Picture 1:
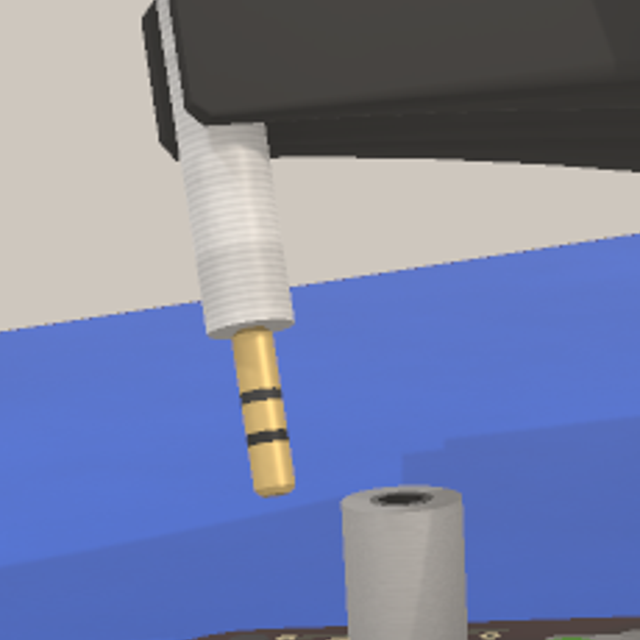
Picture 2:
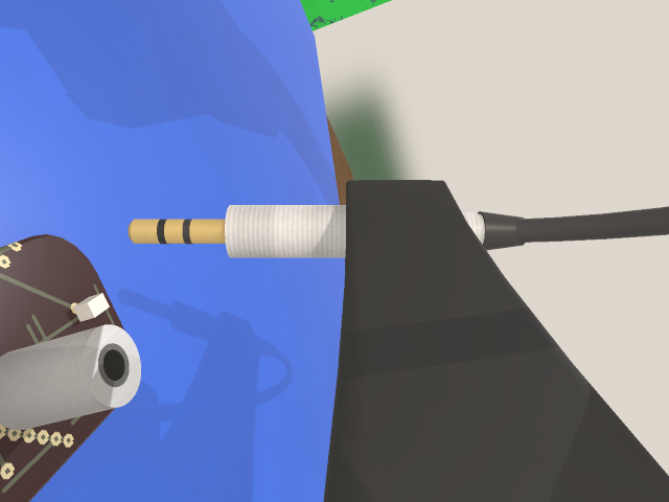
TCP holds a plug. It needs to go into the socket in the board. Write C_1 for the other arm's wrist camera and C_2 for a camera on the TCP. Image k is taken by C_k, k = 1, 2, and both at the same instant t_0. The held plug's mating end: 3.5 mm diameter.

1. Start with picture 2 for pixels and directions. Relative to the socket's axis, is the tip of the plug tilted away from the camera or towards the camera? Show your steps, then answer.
If it were straight, the plug would be seen about 57° from end-on
It's seen about 67° from end-on
Its back end leans 67 - 57 = 10° away from the camera, so its tip points towards the camera
=> Towards

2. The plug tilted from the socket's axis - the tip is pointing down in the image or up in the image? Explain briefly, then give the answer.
Tip at [131, 231]
30 mm back along its center line: [344, 231]
If it were straight, that would be at [331, 166]
The difference has a component of 63.0 px down in the image
At about 7.45 px/mm, that's 63.0 / 7.45 = 8.5 mm
Its back end leans asin(8.5 / 30) = 16° that way, so its tip points up in the image
=> Up

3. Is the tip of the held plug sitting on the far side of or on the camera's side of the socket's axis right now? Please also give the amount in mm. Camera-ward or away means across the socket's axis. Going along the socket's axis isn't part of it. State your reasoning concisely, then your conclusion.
Picture 2: tip at [131, 231], socket at [114, 365]
Picture 1: tip at [276, 494], socket at [401, 499]
Let g be the gap along the axis, d the offset away from picture 2's camera, and s the offset downward in picture 2
s ≈ -16.8 mm
In picture 2 it looks 5.4 mm out along the axis: 0.78 g + 0.62 d + 0.1 s = 5.4
In picture 1 it looks -10.5 mm across the axis (right is positive): -0.96 d + 0.27 s = -10.5
Solving: g = 4.1 mm, d = 6.2 mm
=> Far side, 6.2 mm
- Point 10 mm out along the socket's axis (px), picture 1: [396, 387]
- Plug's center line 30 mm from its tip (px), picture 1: [222, 140]
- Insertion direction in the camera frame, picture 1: [0.05, 0.94, 0.32]
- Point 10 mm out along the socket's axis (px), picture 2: [180, 347]
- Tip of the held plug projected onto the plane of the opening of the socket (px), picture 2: [106, 239]
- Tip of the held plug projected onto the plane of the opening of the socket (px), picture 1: [279, 543]
